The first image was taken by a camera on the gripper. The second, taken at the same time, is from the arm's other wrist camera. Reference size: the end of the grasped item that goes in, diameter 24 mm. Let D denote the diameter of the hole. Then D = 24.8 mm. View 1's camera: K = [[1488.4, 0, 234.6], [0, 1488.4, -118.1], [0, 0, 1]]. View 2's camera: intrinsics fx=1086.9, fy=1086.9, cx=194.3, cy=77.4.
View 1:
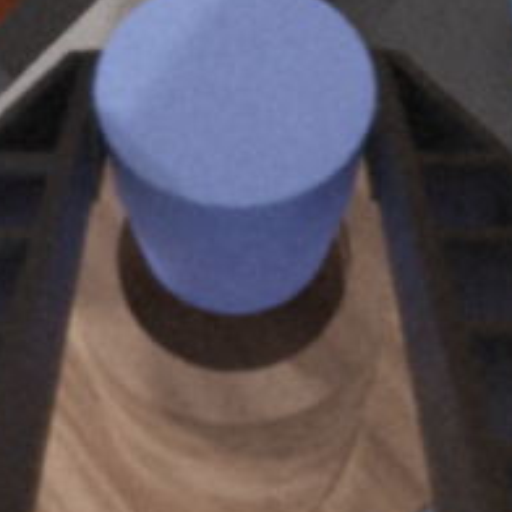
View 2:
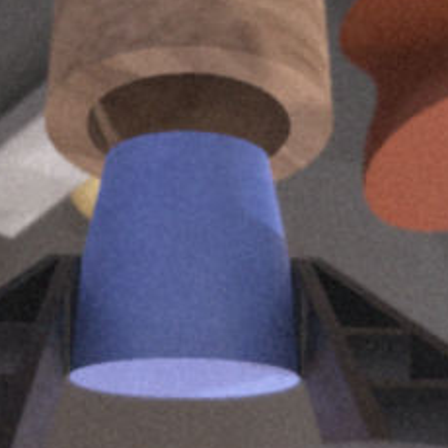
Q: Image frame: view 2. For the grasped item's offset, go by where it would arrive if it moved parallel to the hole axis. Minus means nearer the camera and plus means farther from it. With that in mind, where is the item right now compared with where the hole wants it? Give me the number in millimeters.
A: +1.7 mm
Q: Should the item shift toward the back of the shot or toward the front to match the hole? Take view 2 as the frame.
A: Toward the front
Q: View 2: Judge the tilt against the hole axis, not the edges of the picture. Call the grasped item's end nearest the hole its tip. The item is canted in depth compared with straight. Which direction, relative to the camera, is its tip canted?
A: Toward the camera
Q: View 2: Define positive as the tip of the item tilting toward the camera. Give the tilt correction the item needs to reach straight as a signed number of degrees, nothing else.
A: -9
